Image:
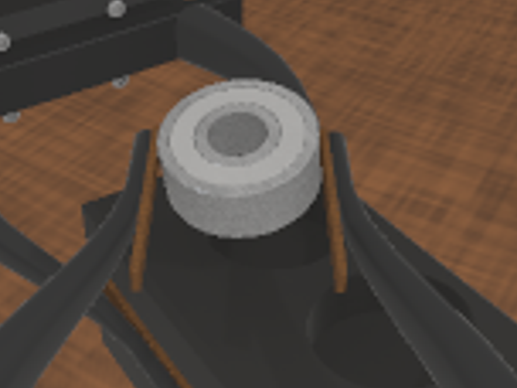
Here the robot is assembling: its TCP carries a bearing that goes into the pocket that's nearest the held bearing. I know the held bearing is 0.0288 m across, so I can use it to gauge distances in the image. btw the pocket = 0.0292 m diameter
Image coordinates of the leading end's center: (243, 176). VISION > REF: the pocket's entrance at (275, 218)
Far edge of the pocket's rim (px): (273, 173)
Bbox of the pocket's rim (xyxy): [201, 173, 349, 269]
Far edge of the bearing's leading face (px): (243, 122)
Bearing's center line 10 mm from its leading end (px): (238, 140)
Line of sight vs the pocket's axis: 49 degrees
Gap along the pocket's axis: 13.9 mm
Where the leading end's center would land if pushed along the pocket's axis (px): (244, 231)
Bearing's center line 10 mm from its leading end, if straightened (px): (242, 133)
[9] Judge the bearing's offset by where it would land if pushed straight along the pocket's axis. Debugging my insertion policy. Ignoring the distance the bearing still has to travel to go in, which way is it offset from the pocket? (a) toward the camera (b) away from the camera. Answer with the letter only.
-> a
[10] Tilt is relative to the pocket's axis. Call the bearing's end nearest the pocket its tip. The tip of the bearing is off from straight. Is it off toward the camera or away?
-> away
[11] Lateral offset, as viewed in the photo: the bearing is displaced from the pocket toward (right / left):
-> Left
